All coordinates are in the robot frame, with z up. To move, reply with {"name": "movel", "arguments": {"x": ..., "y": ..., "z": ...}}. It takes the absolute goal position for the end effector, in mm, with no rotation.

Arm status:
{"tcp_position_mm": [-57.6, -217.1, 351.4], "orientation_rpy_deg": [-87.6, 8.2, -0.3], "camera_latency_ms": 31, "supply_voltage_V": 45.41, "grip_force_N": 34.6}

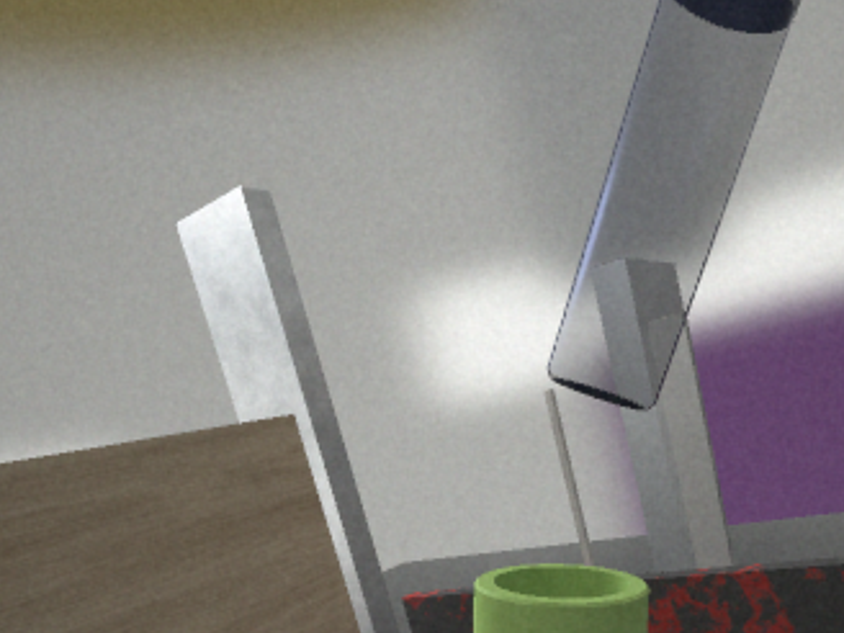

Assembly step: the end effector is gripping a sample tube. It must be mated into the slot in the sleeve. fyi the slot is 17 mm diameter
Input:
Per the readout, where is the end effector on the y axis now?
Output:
-217.1
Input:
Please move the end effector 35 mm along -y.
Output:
{"name": "movel", "arguments": {"x": -57.6, "y": -252.1, "z": 351.4}}
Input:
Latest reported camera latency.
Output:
31 ms
